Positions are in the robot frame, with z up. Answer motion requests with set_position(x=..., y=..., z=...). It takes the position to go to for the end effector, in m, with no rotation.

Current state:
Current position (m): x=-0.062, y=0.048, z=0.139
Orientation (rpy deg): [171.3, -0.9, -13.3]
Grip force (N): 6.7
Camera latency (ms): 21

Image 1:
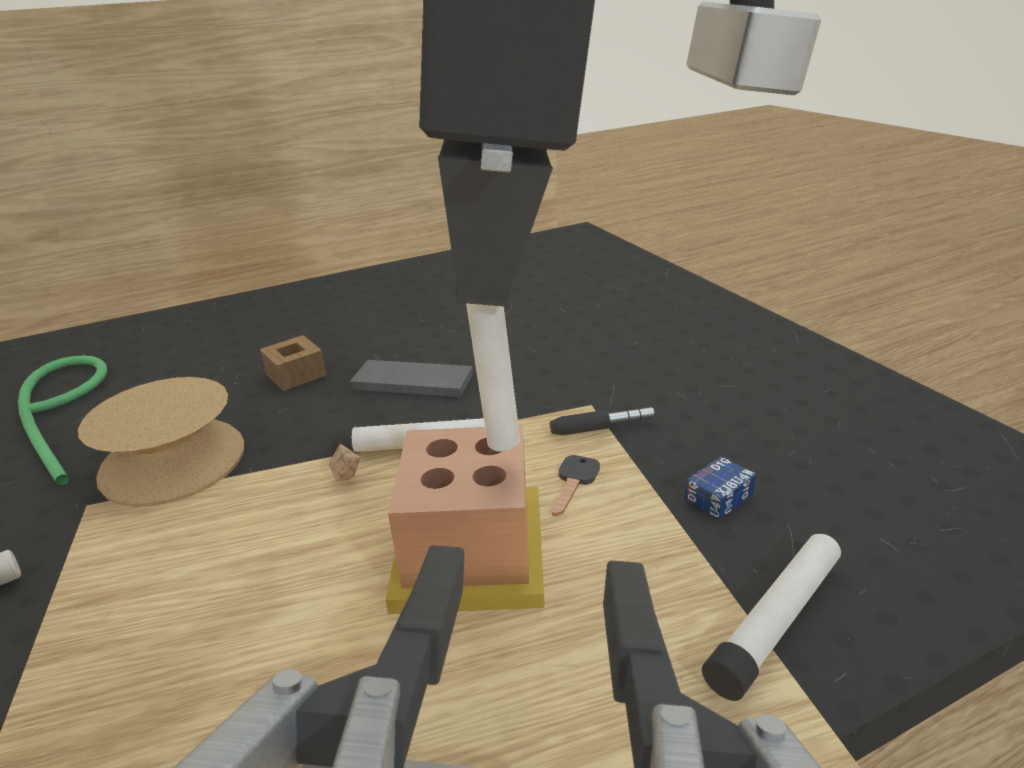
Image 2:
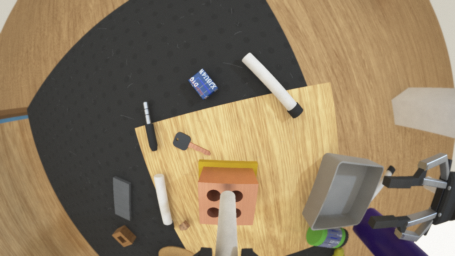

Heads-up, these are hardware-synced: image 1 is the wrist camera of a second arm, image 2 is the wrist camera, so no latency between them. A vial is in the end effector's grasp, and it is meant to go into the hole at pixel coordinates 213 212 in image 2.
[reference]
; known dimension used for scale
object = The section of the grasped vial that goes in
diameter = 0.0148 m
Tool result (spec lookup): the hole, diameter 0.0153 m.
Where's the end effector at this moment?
x=-0.062, y=0.048, z=0.139
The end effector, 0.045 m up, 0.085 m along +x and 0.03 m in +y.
set_position(x=0.023, y=0.078, z=0.184)
